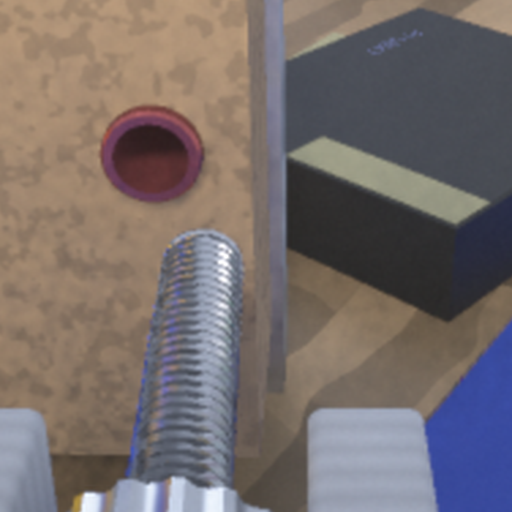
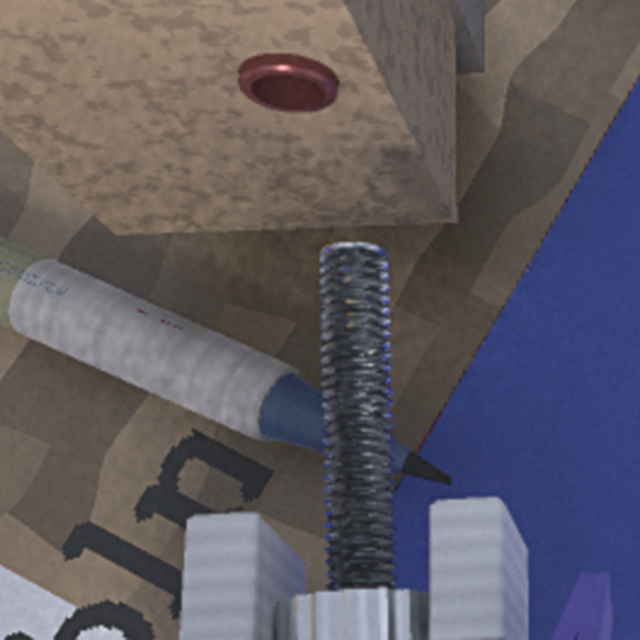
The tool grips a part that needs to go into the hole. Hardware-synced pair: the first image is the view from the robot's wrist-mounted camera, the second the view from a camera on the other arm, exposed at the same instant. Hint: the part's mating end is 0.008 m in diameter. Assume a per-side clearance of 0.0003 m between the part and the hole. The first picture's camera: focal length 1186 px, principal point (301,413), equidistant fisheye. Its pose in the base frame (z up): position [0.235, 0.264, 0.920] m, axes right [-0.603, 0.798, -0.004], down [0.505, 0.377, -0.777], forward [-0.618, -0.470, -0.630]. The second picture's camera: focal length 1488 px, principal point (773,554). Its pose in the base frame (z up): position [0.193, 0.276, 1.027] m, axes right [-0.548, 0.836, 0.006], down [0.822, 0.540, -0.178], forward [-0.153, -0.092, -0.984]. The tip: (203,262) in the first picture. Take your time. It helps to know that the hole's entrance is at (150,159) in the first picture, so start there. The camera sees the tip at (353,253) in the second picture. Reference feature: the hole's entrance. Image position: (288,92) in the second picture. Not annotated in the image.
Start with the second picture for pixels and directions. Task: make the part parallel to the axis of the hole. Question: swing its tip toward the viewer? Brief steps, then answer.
If it were straight, the part would be seen about 68° from end-on
It's seen about 67° from end-on
Its rear end leans 68 - 67 = 1° toward the viewer, so its tip points away from the viewer
Answer: yes
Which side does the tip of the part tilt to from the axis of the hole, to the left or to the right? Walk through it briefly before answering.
Tip at (353,253)
30 mm back along its center line: (360,500)
If it were straight, that would be at (351,502)
The difference has a component of 8.3 px to the right
At about 9.09 px/mm, that's 8.3 / 9.09 = 0.9 mm
Its rear end leans asin(0.9 / 30) = 2° that way, so its tip points to the left
Answer: left
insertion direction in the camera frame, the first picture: [0.03, -0.63, 0.78]
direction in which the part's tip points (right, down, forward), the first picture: [-0.01, -0.61, 0.79]
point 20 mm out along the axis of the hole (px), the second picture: (285,250)
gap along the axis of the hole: 20.4 mm
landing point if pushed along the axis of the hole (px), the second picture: (355,93)
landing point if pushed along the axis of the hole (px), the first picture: (220,165)
